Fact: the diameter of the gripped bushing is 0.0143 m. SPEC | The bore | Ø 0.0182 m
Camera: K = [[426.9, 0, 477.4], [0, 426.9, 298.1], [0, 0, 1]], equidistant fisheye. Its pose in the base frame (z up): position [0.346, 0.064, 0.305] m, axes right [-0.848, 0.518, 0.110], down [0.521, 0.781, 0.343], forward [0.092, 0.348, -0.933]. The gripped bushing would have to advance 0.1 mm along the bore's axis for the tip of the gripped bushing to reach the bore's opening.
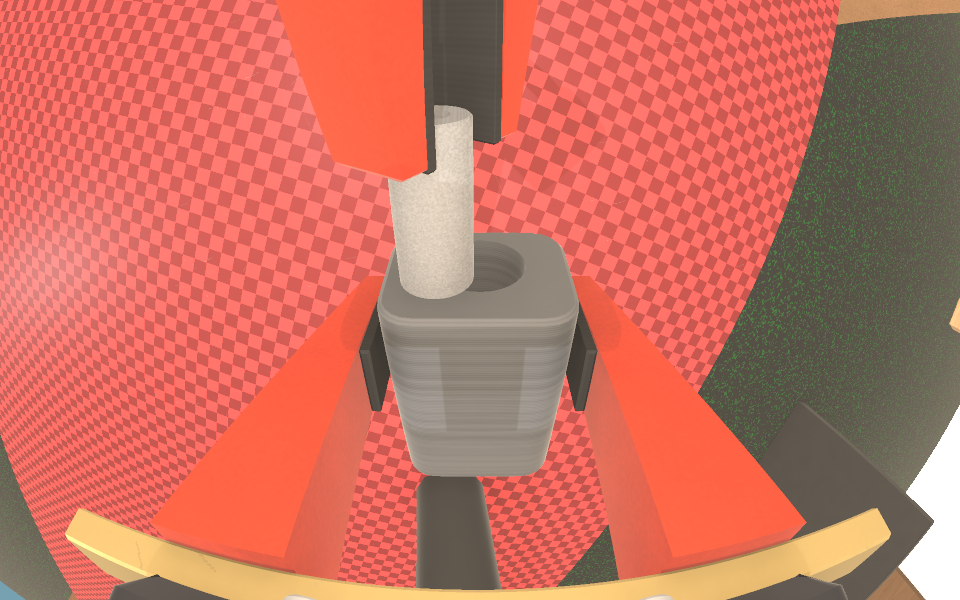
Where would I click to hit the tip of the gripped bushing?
(436, 275)
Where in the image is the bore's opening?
(480, 264)
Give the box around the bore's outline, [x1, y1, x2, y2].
[434, 240, 525, 291]
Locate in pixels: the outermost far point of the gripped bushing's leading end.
(437, 255)
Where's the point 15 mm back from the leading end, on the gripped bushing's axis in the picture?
(432, 205)
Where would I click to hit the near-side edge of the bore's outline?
(482, 291)
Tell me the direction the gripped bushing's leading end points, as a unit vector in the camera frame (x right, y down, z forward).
[0.00, 0.78, 0.63]
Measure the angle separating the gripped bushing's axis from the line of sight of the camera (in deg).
54
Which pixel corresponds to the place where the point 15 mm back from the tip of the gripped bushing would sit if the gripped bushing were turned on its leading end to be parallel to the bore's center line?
(432, 205)
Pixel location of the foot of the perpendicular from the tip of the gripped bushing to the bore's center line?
(480, 263)
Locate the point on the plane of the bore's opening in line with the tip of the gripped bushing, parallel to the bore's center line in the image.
(436, 276)
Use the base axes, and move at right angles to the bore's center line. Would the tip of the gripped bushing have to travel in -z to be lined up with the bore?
Yes
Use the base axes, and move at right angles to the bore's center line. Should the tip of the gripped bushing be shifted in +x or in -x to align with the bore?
-x
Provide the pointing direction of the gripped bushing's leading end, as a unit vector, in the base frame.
[0.46, 0.83, -0.32]
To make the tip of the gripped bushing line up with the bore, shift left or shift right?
Right
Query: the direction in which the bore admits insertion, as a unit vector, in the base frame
[0.46, 0.83, -0.32]
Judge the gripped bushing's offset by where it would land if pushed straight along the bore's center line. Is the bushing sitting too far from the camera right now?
No
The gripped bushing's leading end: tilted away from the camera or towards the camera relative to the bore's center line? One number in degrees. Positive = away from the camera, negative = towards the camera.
0
